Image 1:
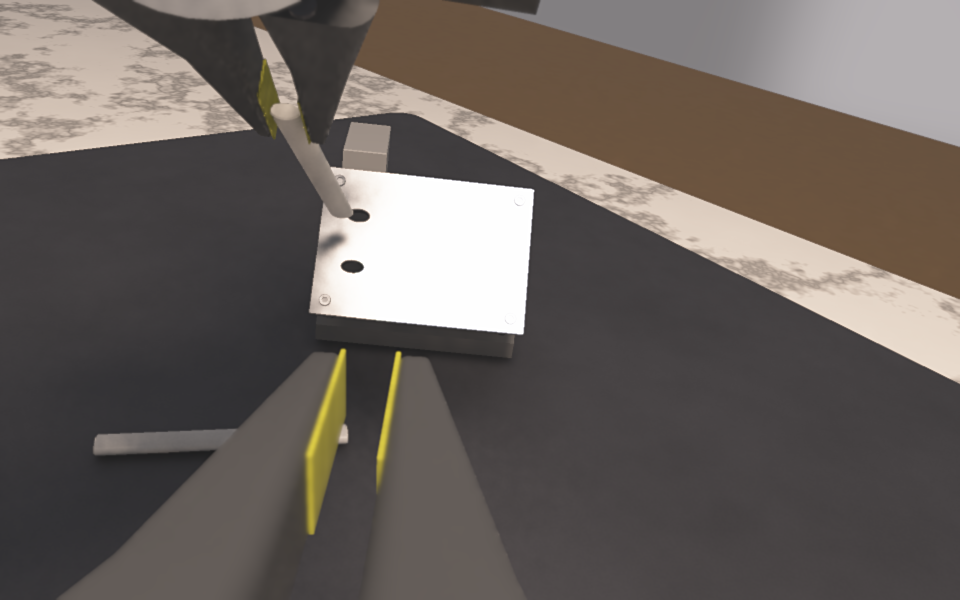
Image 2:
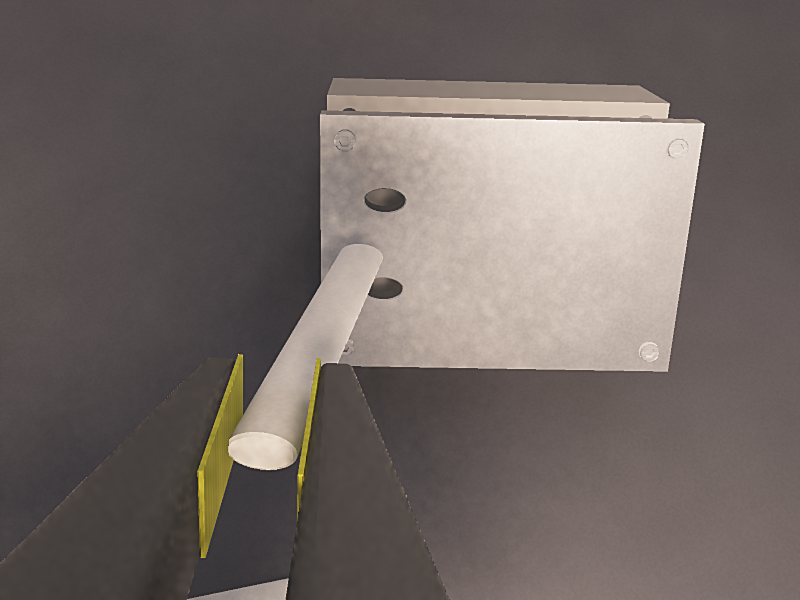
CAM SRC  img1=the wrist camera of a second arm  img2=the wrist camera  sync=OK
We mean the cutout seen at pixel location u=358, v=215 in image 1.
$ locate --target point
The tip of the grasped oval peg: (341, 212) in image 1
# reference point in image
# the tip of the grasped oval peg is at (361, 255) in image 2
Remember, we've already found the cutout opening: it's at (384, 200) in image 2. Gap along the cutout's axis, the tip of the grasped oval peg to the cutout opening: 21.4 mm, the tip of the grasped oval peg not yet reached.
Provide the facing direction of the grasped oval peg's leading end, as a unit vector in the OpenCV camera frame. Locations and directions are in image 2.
[0.11, -0.33, 0.94]
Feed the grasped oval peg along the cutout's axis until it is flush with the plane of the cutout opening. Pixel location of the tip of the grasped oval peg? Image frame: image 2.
(363, 225)
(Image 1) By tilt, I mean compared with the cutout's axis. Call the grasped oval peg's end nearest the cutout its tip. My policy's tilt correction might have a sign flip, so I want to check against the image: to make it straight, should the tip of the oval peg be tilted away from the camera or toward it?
The tip should be tilted away from the camera.
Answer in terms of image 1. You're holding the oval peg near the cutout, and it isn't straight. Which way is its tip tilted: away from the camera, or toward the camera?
toward
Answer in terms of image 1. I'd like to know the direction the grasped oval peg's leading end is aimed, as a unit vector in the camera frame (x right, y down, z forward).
[0.03, 0.24, 0.97]
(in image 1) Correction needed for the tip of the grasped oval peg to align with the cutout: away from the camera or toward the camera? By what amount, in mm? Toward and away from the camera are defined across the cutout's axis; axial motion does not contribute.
away, 4.3 mm
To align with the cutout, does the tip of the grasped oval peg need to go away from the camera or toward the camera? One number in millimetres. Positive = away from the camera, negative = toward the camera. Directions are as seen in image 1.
4.3
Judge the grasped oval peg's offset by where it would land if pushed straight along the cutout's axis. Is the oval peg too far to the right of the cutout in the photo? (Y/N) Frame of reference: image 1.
N
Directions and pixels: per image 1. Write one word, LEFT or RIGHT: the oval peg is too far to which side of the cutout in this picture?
LEFT
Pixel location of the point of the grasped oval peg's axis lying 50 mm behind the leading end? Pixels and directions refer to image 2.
(314, 347)
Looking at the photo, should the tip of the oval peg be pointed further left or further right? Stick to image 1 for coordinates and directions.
It should be pointed further left.
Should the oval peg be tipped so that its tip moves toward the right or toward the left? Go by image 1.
Its tip should move toward the left.
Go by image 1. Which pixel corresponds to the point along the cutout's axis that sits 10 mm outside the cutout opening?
(357, 207)
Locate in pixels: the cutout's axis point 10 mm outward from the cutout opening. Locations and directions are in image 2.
(384, 213)
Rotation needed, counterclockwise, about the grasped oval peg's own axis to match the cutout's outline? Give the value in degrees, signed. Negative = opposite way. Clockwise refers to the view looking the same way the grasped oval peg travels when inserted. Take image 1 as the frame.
2
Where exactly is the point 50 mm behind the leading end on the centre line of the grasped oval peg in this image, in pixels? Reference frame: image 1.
(312, 159)
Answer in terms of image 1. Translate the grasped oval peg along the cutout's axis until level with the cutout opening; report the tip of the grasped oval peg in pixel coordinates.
(345, 228)
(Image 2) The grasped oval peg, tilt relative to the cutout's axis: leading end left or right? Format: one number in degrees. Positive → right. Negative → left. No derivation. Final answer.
7
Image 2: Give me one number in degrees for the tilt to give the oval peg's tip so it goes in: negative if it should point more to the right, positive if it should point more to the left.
+7°
